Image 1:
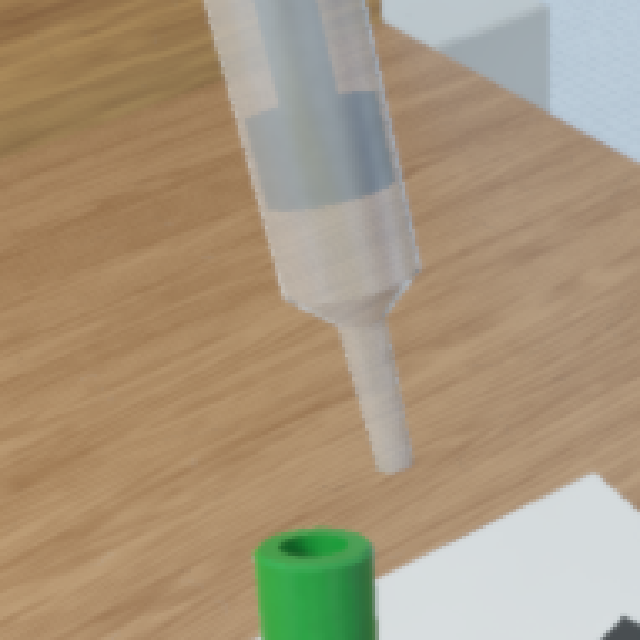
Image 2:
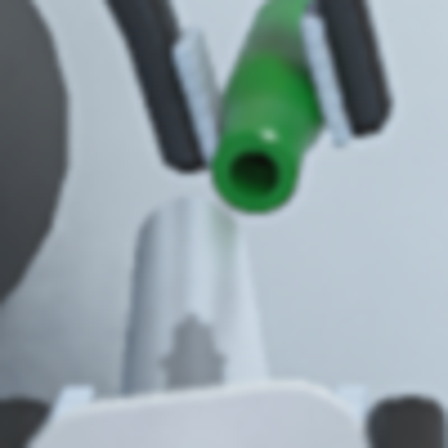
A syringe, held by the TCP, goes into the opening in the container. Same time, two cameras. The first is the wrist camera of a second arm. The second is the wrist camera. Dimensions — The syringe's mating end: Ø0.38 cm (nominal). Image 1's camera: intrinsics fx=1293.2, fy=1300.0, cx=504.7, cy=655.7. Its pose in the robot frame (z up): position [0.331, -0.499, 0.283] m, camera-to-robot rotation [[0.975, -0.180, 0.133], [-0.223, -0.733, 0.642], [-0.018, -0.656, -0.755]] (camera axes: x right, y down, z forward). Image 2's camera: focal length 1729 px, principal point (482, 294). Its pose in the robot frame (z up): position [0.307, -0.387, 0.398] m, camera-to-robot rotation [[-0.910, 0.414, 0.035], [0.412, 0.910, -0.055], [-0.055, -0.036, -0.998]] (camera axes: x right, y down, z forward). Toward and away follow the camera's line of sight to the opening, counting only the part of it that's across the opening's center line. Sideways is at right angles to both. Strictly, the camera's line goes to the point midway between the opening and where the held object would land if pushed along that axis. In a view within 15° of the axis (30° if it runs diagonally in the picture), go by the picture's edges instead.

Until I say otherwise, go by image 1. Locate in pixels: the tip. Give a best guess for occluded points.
(396, 464)
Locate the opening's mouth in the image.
(313, 545)
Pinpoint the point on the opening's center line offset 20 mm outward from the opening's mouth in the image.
(296, 297)
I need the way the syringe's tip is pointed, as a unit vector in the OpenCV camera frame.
[0.18, 0.85, 0.50]
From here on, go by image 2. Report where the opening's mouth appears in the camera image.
(254, 174)
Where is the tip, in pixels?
(189, 220)
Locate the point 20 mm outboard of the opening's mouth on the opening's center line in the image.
(234, 237)
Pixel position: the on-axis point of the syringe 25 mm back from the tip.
(191, 272)
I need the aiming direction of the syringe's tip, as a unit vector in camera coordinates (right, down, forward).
[-0.17, -0.24, 0.96]
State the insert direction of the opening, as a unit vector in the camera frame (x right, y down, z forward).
[-0.02, -0.38, 0.92]
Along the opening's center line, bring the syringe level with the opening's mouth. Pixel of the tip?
(197, 200)
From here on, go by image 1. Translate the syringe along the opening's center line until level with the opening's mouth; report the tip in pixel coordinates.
(399, 538)
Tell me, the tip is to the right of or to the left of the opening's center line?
right
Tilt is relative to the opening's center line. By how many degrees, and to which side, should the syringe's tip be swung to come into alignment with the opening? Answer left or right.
11 degrees, left
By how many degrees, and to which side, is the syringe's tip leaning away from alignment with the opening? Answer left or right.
11 degrees, right
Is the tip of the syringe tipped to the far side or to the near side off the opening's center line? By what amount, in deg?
far side, 5°
